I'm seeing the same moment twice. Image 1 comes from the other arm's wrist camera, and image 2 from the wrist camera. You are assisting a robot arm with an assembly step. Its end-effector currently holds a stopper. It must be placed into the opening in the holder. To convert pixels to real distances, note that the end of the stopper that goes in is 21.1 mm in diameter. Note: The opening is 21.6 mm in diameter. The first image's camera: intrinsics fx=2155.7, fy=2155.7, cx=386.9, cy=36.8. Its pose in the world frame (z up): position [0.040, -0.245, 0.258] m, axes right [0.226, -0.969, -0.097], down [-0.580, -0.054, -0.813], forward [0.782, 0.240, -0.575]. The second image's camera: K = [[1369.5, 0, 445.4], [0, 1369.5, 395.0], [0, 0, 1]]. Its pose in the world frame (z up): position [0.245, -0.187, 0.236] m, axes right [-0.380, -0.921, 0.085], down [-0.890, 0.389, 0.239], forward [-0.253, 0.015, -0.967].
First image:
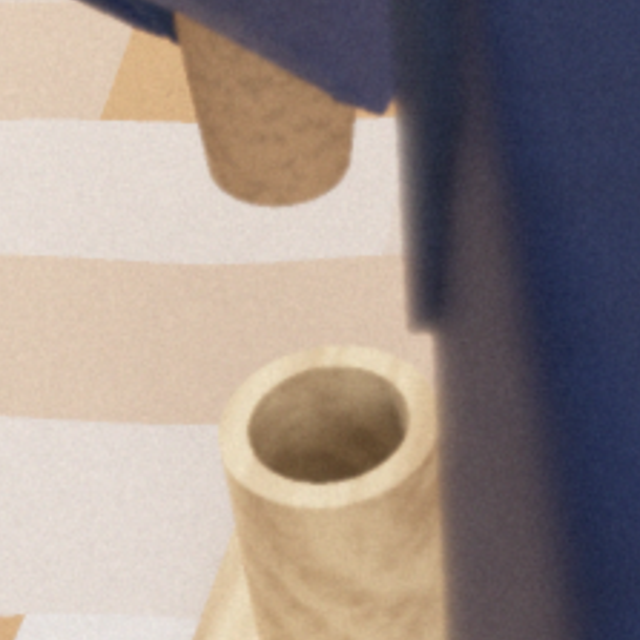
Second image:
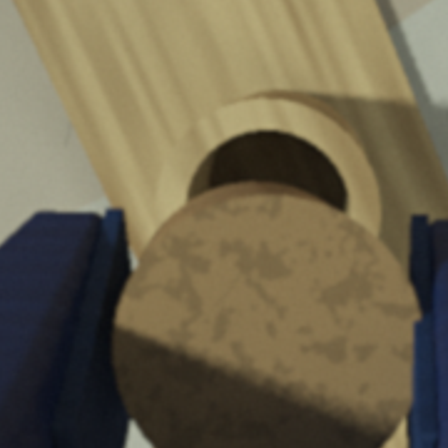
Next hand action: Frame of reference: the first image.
Tilt the stopper's back end 4° left and 4° farther from the camera, pivoting on its tip. Shift the stopper 0.9 mm right and 0.6 mm farther from the camera. Then slide it straight in.
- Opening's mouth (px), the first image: (328, 423)
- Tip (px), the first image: (279, 158)
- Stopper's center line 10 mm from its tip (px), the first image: (275, 93)
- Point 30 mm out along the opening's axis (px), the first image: (301, 250)
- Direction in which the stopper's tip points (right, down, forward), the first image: [0.01, 0.78, 0.62]
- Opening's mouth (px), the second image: (268, 213)
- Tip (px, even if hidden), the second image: (248, 273)
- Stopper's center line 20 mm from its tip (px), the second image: (258, 308)
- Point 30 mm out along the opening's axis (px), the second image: (257, 243)
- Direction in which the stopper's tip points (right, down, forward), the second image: [-0.18, -0.23, 0.96]
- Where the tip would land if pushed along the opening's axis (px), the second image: (267, 221)
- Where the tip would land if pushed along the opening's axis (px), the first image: (322, 427)
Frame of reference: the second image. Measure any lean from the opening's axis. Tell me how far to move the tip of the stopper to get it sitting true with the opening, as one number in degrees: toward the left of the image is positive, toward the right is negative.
-6°
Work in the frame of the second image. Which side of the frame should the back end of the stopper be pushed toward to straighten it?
Left
